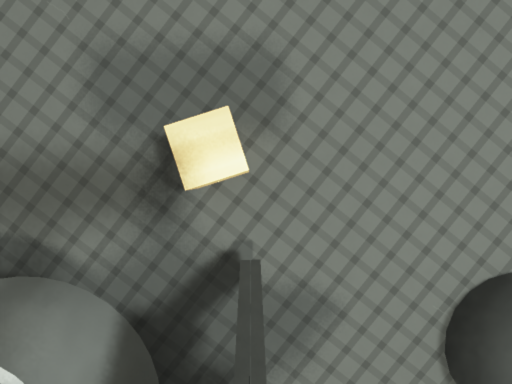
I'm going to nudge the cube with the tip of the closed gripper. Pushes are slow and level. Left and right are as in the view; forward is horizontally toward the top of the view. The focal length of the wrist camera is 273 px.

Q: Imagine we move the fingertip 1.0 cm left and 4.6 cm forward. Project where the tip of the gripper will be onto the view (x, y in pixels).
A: [225, 155]

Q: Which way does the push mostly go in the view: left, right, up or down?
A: up

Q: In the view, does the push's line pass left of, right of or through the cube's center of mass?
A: Right of it

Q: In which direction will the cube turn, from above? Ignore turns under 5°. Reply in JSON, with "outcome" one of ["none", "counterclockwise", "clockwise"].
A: {"outcome": "counterclockwise"}

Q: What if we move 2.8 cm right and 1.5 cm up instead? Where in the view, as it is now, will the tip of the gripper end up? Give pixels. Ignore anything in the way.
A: [331, 287]

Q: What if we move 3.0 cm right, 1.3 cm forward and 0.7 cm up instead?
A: [332, 245]

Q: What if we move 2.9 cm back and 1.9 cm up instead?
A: [250, 378]

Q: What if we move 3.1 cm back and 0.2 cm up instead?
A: [250, 351]

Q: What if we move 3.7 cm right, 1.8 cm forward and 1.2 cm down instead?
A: [333, 222]
